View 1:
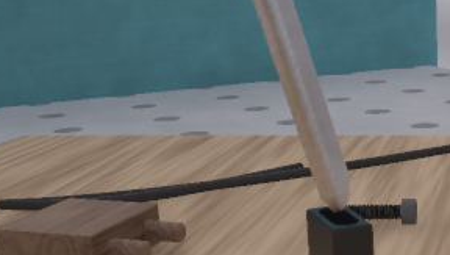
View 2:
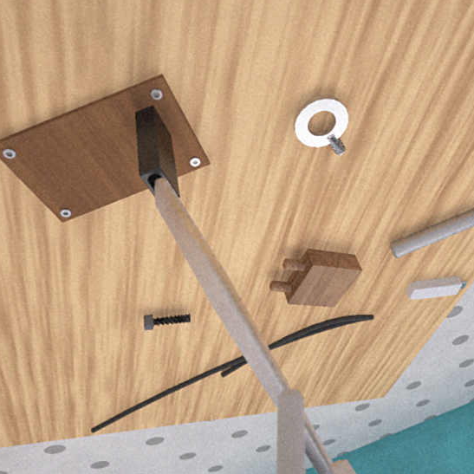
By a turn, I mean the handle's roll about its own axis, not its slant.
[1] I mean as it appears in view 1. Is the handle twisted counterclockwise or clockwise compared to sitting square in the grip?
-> Clockwise
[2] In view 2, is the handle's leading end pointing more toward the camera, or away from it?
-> Away
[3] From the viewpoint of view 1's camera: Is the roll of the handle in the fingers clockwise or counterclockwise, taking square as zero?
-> Clockwise
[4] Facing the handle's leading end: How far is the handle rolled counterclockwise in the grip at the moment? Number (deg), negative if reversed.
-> 19
